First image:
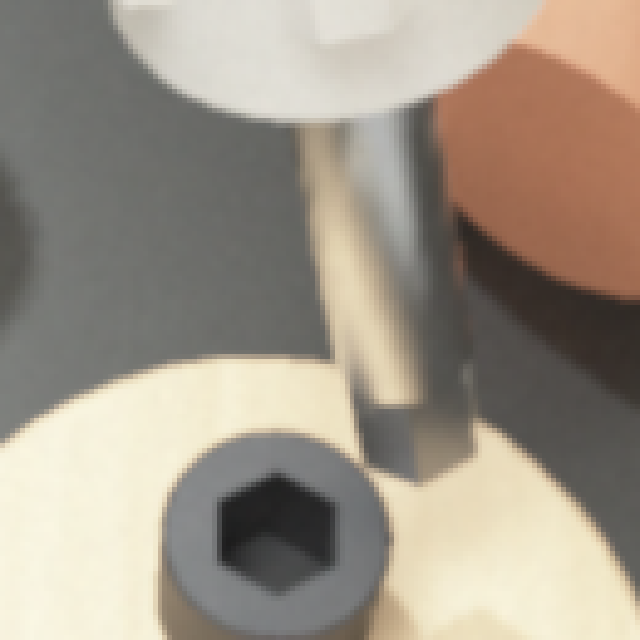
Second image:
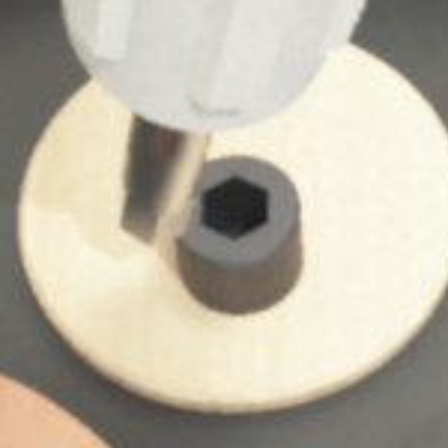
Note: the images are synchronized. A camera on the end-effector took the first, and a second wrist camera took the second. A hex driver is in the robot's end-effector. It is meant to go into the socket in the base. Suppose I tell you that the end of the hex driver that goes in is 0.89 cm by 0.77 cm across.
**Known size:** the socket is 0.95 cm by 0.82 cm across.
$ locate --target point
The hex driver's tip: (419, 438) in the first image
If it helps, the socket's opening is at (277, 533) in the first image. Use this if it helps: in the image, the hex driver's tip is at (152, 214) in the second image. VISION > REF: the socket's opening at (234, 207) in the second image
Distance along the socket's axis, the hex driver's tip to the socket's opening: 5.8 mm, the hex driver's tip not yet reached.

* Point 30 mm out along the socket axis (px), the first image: (315, 326)
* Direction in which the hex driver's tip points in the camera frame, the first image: [0.16, 0.49, 0.86]
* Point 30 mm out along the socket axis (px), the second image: (213, 41)
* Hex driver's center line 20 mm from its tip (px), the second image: (170, 136)
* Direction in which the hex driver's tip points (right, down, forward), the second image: [-0.16, 0.18, 0.97]
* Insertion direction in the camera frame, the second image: [0.05, 0.35, 0.93]
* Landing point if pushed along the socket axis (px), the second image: (157, 242)
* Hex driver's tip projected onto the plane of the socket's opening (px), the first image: (409, 474)

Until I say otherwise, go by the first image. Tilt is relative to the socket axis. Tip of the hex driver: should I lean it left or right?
Left.

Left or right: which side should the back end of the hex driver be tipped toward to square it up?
Right

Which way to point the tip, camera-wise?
Away from the camera.

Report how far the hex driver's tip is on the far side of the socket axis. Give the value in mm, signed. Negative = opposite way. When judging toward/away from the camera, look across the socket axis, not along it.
6.6

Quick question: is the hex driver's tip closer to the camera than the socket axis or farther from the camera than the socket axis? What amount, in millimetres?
6.6 mm farther
